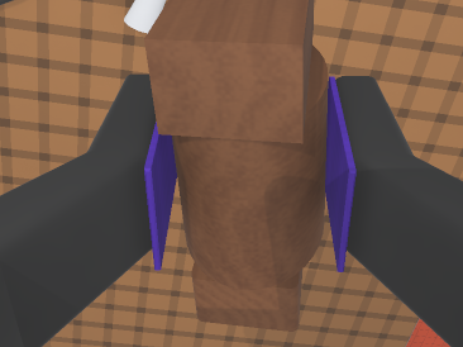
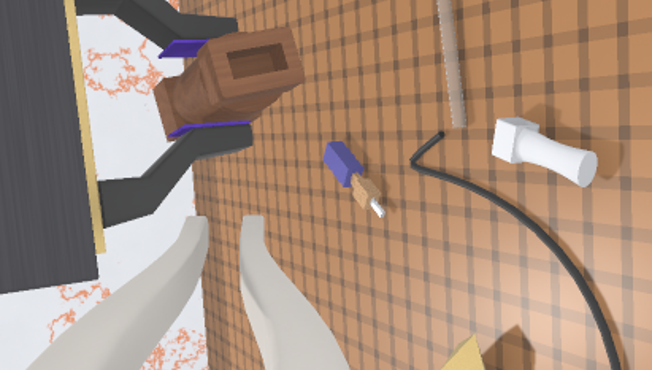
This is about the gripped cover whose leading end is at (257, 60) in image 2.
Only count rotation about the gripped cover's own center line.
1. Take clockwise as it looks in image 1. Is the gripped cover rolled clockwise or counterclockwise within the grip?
clockwise
